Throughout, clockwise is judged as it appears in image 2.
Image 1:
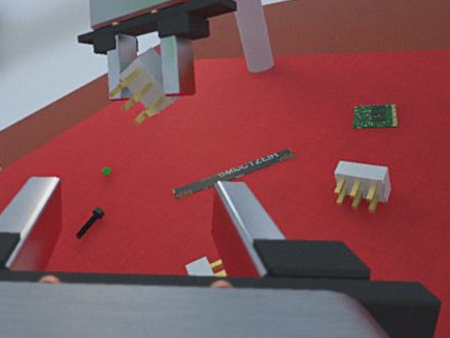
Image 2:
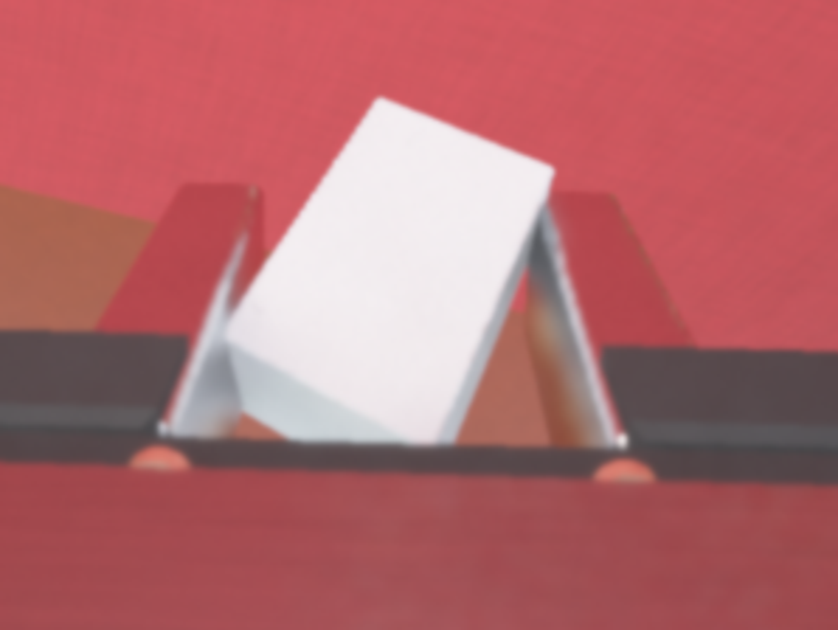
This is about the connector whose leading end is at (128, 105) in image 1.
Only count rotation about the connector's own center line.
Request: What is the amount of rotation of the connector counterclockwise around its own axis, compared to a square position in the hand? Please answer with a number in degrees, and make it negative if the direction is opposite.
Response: -25.4

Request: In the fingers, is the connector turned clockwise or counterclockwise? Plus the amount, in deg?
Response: Clockwise, 25.4 degrees
